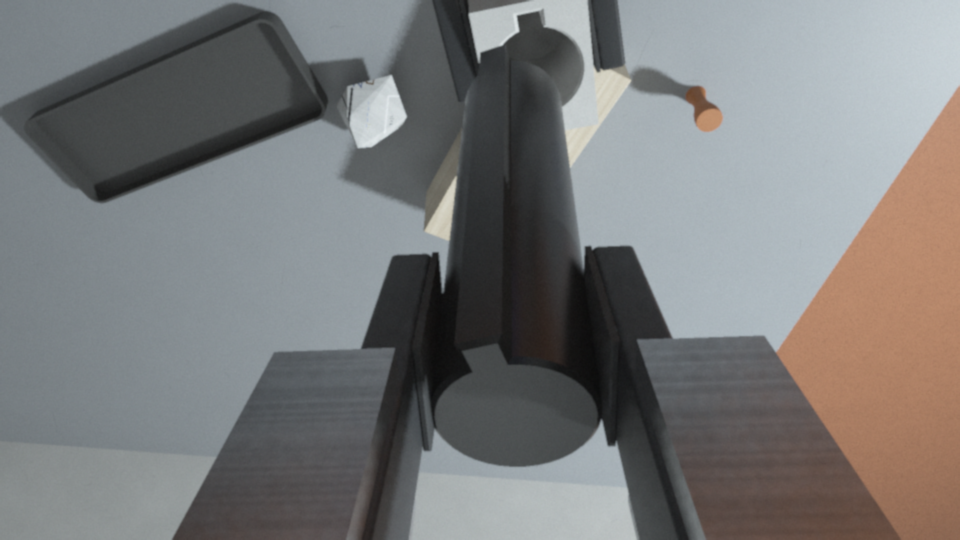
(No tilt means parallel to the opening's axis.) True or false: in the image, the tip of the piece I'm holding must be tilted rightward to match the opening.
False
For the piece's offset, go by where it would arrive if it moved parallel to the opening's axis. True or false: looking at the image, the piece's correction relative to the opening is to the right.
True
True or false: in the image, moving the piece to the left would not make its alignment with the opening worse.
False
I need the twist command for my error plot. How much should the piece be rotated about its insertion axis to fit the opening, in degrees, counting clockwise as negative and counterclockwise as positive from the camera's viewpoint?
-8°
